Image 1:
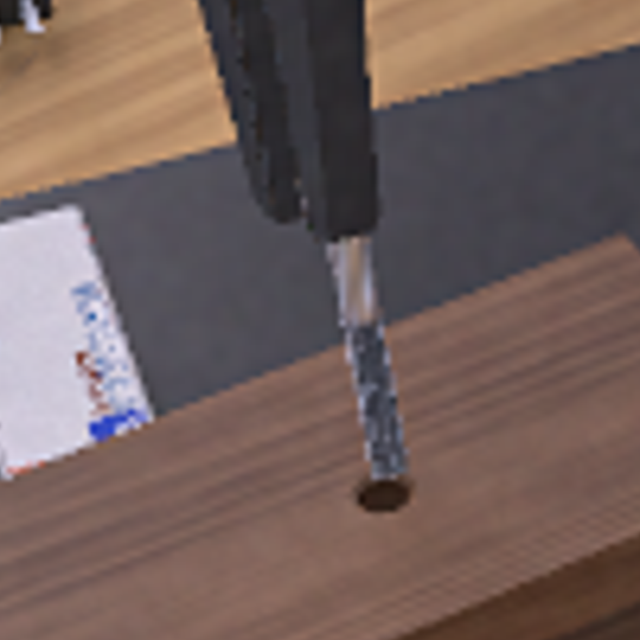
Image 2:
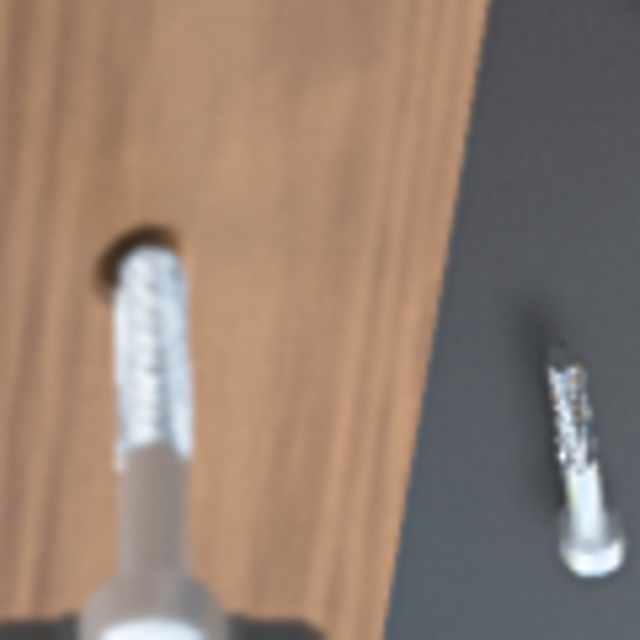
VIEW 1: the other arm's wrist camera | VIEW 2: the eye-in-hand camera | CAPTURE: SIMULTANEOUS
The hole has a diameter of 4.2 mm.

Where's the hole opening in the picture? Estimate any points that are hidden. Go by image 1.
[383, 492]

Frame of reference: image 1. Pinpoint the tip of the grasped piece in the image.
[390, 471]

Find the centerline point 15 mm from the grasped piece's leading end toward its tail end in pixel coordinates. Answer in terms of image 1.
[356, 287]

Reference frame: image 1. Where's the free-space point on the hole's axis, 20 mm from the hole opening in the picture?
[343, 286]

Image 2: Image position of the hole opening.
[143, 266]

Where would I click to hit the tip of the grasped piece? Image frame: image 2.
[153, 275]

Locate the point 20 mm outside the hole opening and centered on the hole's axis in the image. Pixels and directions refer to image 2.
[301, 619]

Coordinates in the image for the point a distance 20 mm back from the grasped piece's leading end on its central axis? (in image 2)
[154, 604]

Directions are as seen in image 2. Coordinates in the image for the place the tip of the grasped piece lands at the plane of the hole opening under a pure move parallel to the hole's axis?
[142, 251]

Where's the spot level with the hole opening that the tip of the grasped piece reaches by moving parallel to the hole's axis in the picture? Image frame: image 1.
[393, 486]

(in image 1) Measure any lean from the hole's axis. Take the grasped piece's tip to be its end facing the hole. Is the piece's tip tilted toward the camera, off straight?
Yes.

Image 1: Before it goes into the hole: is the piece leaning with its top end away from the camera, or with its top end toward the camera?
away

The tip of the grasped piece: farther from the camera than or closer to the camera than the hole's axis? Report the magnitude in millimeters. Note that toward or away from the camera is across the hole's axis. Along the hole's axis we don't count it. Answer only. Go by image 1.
Farther, 0.4 mm
